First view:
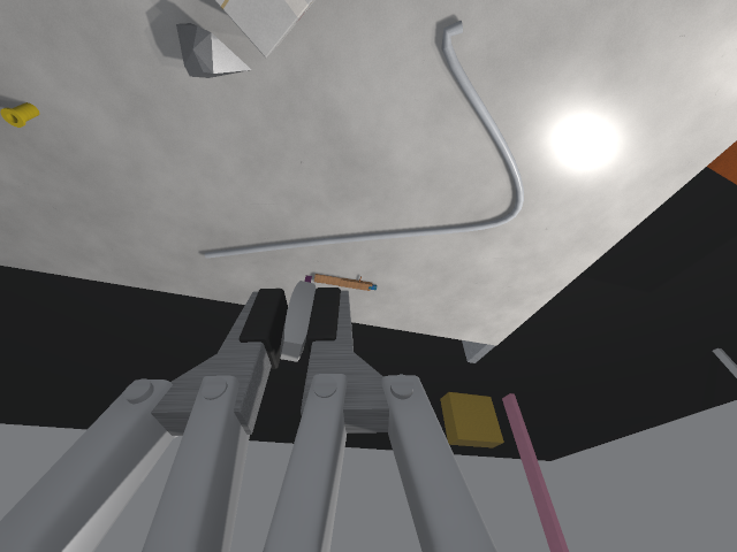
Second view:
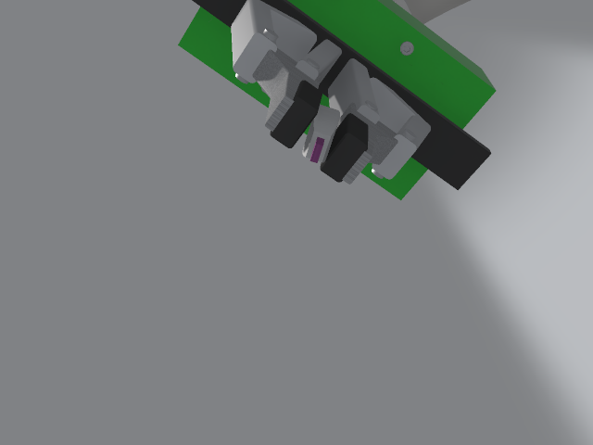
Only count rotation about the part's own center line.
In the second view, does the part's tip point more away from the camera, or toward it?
Toward

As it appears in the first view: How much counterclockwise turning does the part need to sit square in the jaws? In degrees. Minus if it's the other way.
18

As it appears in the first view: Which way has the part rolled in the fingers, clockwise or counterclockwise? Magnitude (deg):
18° clockwise

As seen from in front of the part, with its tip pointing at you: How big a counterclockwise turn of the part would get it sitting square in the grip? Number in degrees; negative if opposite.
-18
